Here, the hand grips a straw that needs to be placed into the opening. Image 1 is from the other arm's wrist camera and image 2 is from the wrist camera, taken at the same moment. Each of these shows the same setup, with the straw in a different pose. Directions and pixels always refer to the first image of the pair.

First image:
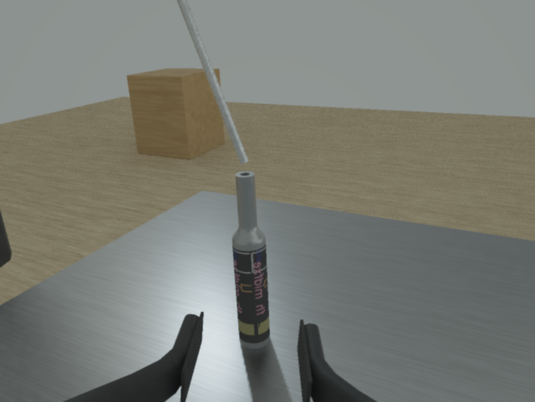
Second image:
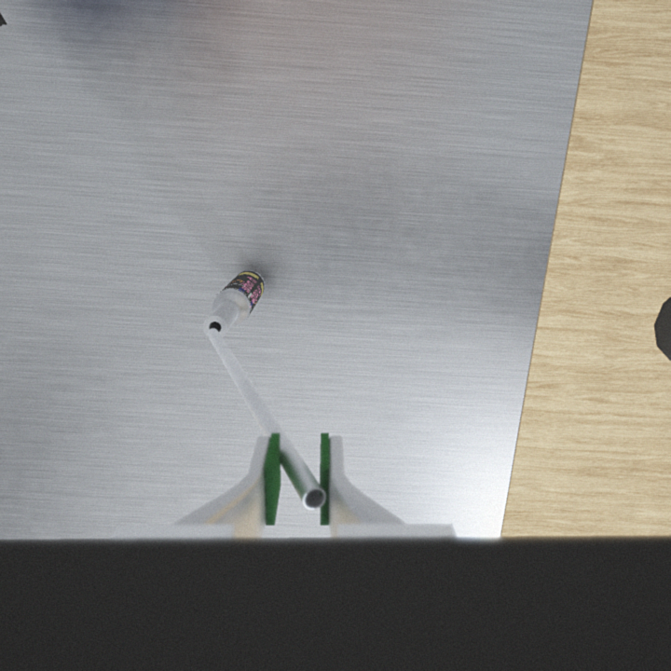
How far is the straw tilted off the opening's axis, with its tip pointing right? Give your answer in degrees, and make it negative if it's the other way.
18

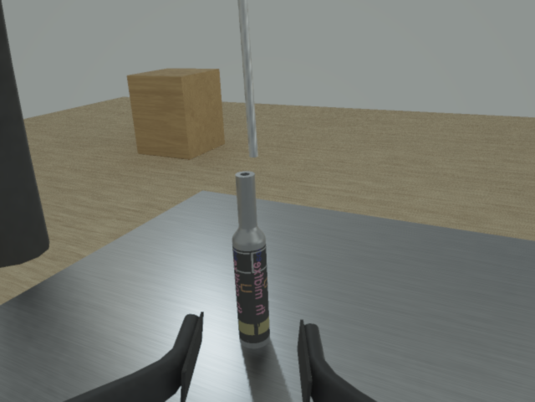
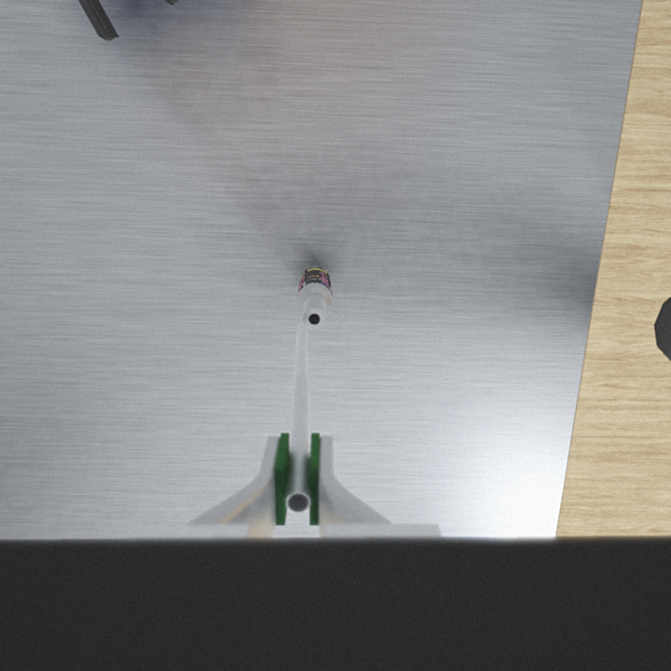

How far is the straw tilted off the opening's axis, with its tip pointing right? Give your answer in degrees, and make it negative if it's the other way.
1

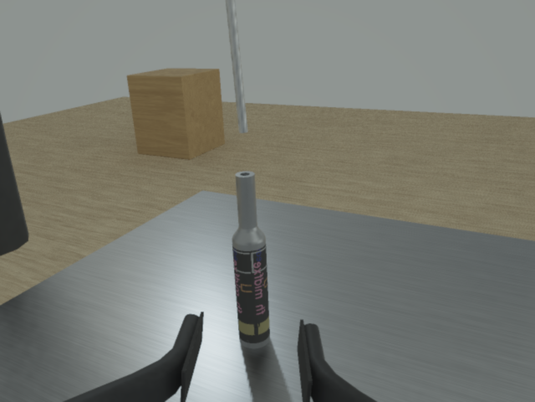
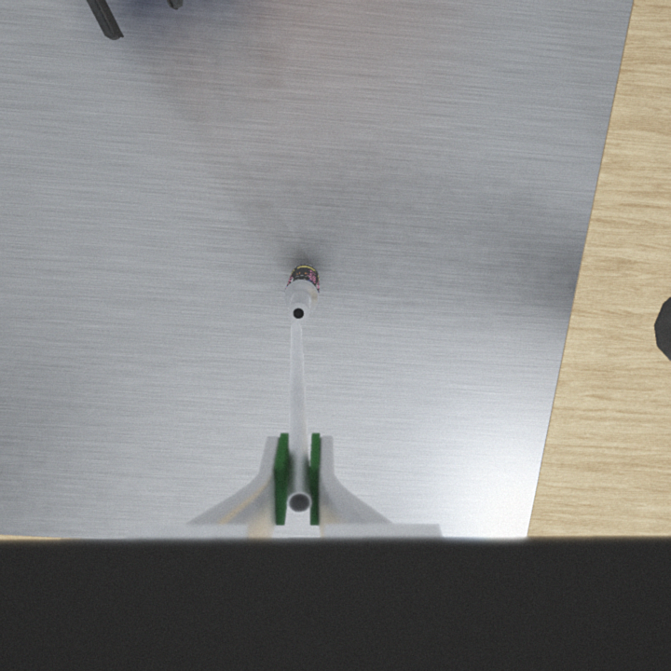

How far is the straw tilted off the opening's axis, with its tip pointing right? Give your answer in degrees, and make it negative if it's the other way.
2

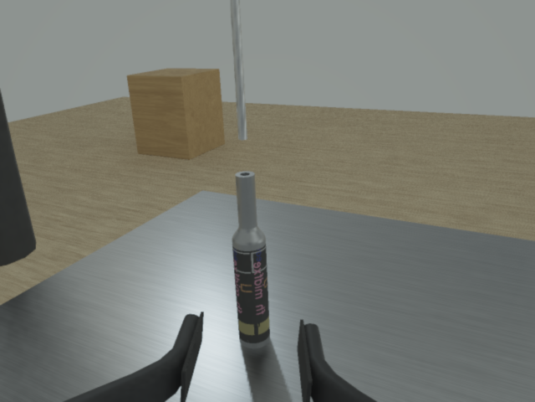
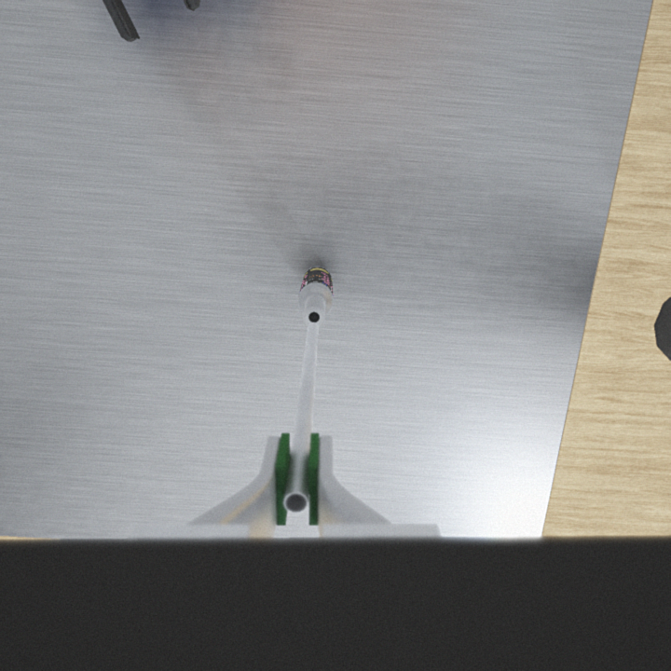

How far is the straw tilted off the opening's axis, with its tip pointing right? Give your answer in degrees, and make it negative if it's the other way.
0

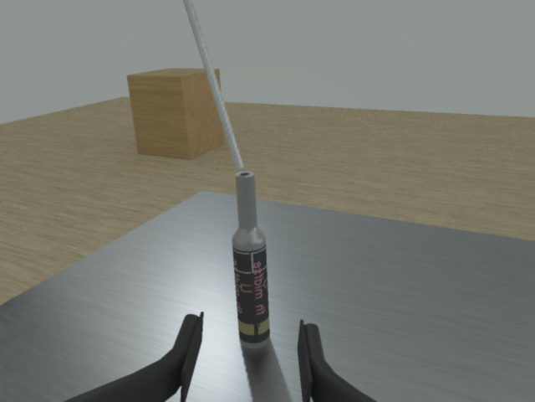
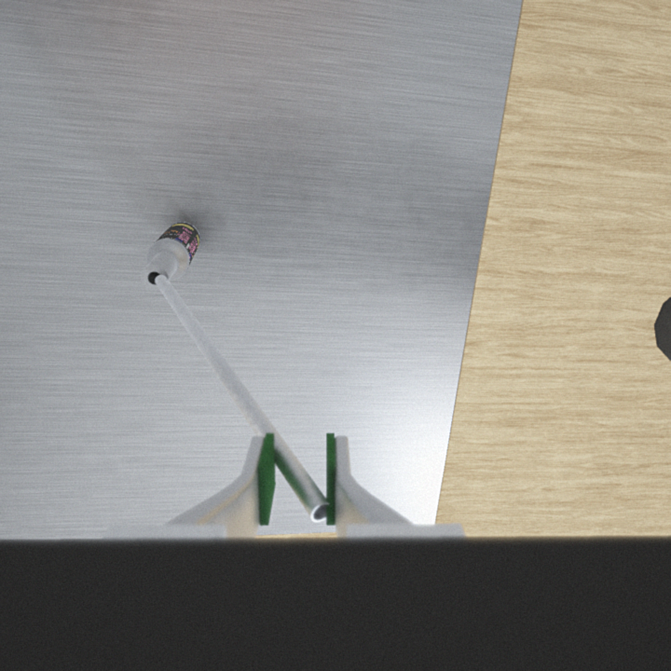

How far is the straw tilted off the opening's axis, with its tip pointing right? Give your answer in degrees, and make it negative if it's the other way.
14

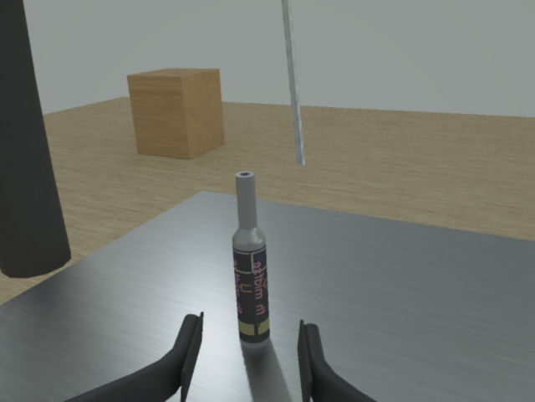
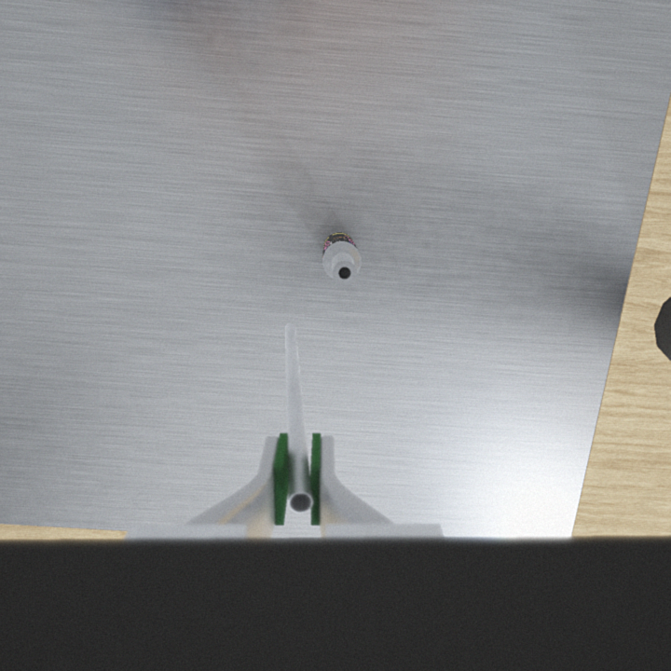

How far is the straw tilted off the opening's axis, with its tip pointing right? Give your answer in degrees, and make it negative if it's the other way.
4
